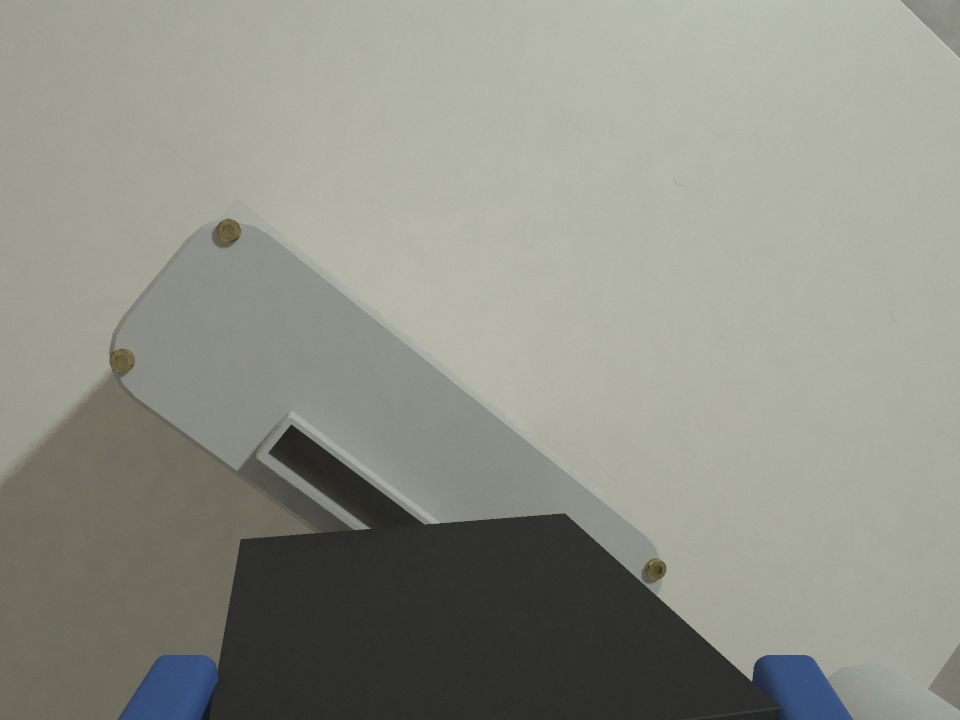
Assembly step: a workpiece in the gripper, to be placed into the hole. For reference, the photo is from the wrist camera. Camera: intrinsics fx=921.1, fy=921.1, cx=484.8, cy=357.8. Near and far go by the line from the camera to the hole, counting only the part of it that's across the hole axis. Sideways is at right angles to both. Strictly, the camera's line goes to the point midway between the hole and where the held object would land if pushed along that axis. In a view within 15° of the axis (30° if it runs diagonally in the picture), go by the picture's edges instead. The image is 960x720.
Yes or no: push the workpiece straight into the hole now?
No. Roll the workpiece 41 degrees clockwise, as seen from its rear end. Then push it straight in.
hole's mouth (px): (411, 540)
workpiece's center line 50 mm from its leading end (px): (449, 633)
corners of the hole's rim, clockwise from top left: (291, 424), (548, 617), (524, 648), (264, 457)
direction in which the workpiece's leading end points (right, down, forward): [-0.21, -0.10, 0.97]
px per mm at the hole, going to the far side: 4.6
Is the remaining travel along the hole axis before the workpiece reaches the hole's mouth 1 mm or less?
yes
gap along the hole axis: 0.05 cm
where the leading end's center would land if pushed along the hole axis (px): (408, 539)
